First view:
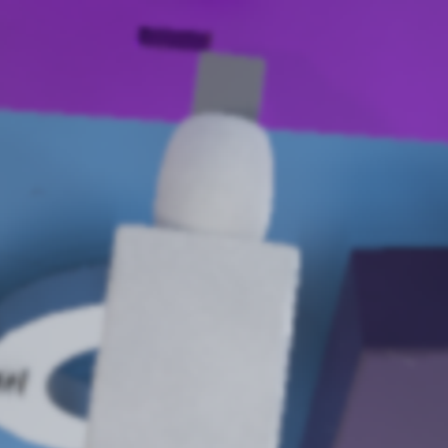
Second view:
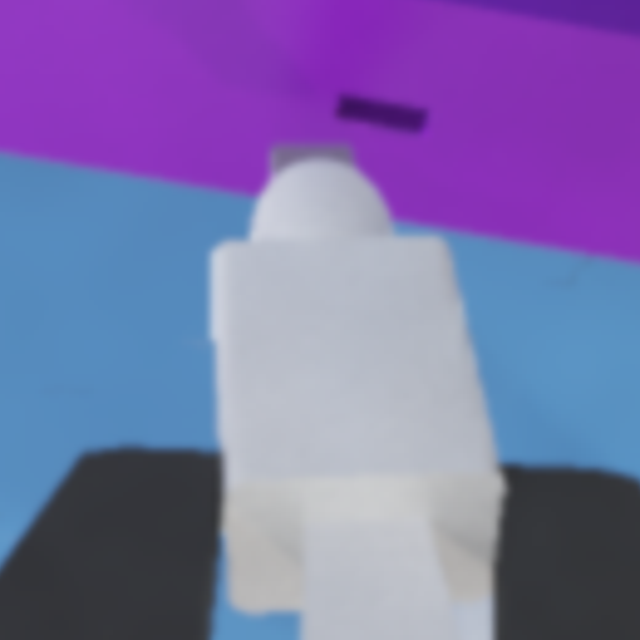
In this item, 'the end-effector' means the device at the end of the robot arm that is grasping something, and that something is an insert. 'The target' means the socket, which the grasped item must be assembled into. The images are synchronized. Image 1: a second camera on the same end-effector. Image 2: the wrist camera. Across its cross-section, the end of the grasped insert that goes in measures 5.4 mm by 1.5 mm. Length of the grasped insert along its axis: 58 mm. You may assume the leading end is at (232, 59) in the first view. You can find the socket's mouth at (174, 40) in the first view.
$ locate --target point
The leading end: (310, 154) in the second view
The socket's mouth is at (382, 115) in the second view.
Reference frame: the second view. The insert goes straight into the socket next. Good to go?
No. Swing the insert's back end 8 degrees left and 14 degrees farther from the camera, pivoting on its leading end. Twist it 7 degrees clockwise, as seen from its back end. Shift the insert 4.6 mm right and 1.4 mm closer to the camera. Then guide it straight in.
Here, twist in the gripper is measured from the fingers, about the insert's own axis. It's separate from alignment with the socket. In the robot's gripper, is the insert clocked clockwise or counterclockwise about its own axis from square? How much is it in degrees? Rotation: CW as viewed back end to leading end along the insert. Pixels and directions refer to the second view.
0 degrees
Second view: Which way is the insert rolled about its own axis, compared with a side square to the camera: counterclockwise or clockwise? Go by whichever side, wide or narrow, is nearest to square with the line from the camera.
Clockwise
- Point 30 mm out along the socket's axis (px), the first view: (191, 342)
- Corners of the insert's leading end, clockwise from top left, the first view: (200, 50), (265, 59), (264, 68), (199, 60)
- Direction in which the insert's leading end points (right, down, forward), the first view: [0.14, -0.95, 0.26]
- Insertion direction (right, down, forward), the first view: [-0.02, -0.88, 0.47]
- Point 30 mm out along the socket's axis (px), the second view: (345, 454)
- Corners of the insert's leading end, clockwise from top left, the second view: (271, 145), (350, 143), (349, 163), (271, 164)
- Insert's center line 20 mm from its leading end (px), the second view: (333, 321)
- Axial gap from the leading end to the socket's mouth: 3.3 mm
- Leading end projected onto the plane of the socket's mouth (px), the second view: (315, 122)
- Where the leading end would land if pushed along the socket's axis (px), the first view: (230, 30)
